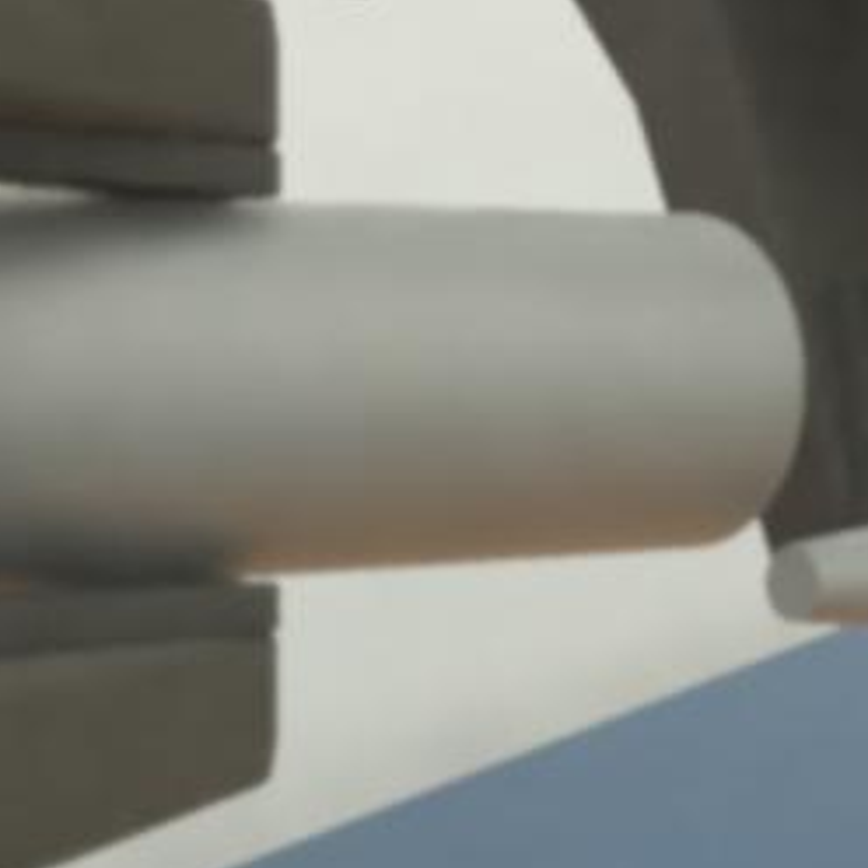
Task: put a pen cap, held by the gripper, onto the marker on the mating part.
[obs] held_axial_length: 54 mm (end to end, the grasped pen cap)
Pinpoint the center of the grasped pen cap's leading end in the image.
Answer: [691, 381]
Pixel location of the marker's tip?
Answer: [791, 584]
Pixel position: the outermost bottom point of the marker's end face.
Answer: [793, 622]
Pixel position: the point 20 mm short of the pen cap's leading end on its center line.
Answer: [334, 386]
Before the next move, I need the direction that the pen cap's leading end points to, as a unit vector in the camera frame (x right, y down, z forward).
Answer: [0.76, -0.02, 0.65]
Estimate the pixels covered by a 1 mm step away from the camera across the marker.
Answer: 15.8
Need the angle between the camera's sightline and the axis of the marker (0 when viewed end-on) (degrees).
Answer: 45.8°
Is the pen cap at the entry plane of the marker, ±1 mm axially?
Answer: Yes
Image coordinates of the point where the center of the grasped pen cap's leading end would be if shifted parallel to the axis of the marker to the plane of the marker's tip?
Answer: [693, 381]
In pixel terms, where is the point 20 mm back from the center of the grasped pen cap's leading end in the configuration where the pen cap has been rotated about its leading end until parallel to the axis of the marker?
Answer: [334, 386]
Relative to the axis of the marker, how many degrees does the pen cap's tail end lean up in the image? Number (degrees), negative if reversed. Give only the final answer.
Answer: 0.0
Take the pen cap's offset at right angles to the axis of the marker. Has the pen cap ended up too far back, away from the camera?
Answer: Yes
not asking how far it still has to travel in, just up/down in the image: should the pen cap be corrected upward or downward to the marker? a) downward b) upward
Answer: a
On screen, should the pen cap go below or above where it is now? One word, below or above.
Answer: below
